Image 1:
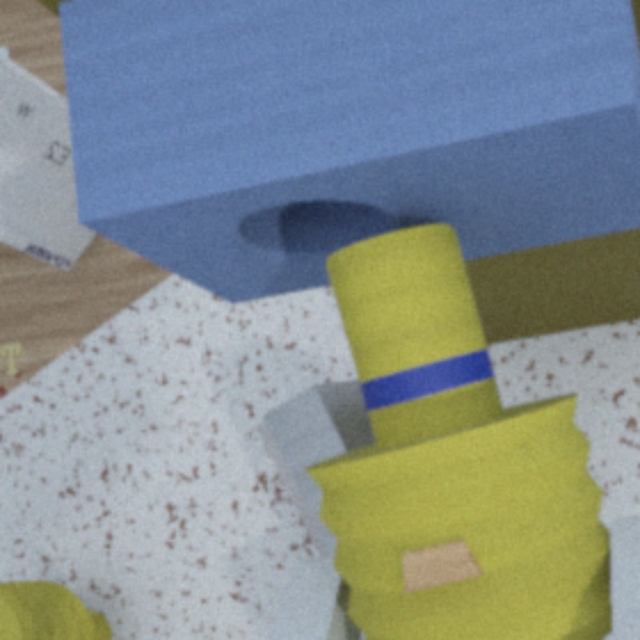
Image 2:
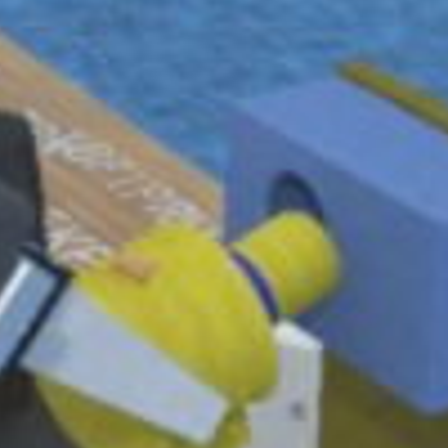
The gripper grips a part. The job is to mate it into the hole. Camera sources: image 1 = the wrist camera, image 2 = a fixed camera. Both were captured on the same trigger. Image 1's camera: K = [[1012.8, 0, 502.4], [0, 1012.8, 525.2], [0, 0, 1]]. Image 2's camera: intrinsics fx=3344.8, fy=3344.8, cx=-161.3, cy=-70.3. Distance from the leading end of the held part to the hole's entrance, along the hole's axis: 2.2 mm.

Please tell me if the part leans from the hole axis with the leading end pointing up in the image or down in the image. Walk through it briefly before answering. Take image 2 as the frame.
Leading end at (310, 251)
30 mm back along its center line: (162, 341)
If it were straight, that would be at (146, 291)
The difference has a component of 52.7 px down in the image
At about 6.73 px/mm, that's 52.7 / 6.73 = 7.8 mm
Its tail end leans asin(7.8 / 30) = 15° that way, so its leading end points up in the image
Final answer: Up

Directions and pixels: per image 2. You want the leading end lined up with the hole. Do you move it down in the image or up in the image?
Up

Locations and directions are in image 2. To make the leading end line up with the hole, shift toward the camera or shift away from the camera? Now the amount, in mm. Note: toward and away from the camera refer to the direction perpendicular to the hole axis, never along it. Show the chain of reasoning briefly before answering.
Image 2: leading end at (310, 251), hole at (292, 225)
Image 1: leading end at (389, 243), hole at (316, 234)
Let g be the gap along the axis, d the offset away from image 2's camera, and s the offset downward in image 2
s ≈ 4.5 mm
In image 2 it looks -1.6 mm out along the axis: 0.84 g + 0.55 d = -1.6
In image 1 it looks 7.4 mm across the axis (right is positive): -0.64 d + 0.77 s = 7.4
Solving: g = 2.1 mm, d = -6.1 mm
Final answer: Away, 6.1 mm
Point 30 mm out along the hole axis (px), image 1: (346, 513)
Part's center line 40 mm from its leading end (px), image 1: (489, 600)
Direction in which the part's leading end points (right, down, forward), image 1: [-0.26, -0.95, -0.15]
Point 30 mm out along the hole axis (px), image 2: (131, 264)
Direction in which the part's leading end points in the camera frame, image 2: [0.80, -0.41, 0.44]
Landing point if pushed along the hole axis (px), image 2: (321, 248)
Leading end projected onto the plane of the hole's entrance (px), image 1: (387, 223)

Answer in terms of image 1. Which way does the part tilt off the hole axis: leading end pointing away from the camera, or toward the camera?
Toward

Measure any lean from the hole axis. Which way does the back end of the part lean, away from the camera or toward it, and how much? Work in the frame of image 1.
Away from the camera, 12 degrees.
